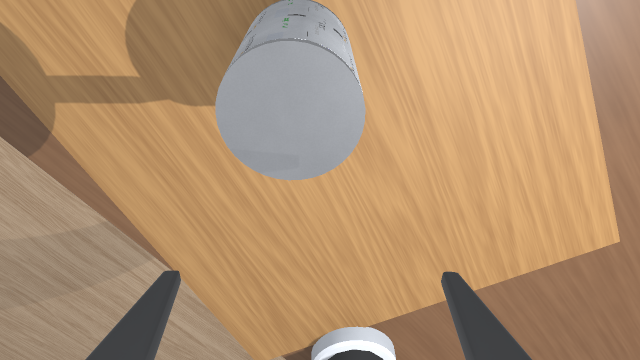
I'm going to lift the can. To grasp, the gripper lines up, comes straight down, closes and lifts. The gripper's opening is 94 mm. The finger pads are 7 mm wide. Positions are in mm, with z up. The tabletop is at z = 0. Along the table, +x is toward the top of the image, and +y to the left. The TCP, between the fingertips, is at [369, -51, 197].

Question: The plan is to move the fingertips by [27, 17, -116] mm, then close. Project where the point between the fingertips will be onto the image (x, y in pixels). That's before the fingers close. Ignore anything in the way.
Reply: [282, 91]

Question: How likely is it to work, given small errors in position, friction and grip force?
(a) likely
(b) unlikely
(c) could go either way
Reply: a
